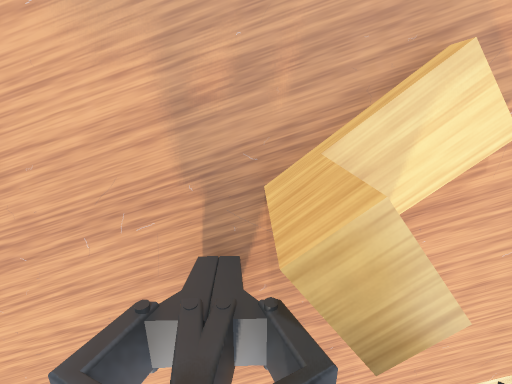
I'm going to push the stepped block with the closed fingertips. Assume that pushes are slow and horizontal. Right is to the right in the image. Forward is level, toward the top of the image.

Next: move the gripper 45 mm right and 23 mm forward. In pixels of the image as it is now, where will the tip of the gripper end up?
[322, 228]

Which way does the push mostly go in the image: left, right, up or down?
right

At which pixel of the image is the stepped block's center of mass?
[363, 202]

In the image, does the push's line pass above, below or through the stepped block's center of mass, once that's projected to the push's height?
Below it

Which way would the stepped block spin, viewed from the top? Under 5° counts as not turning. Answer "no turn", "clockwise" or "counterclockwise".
counterclockwise
